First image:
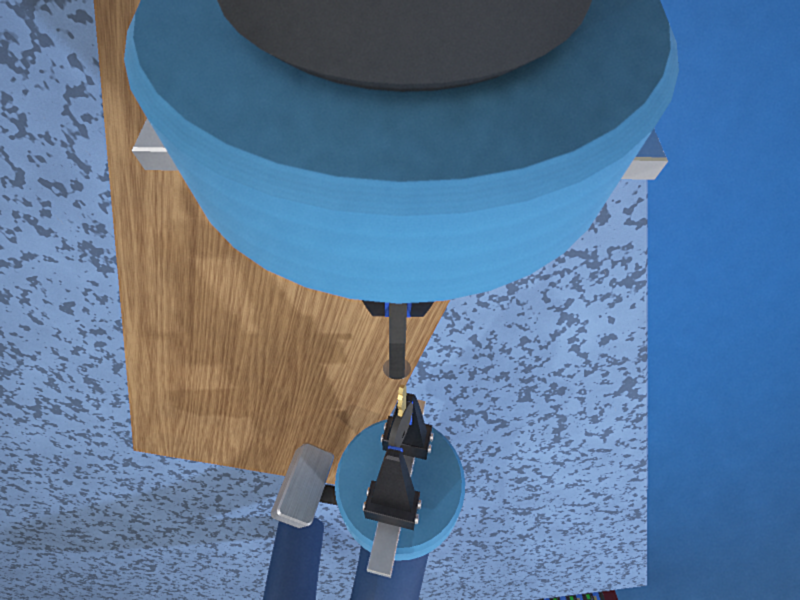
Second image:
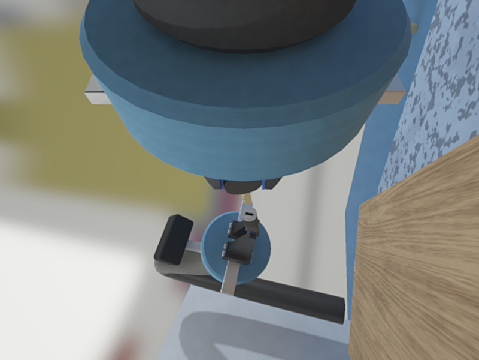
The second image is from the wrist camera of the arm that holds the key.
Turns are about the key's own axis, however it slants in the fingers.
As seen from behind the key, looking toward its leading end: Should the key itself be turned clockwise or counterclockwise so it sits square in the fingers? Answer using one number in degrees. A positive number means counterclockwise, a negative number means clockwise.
-10
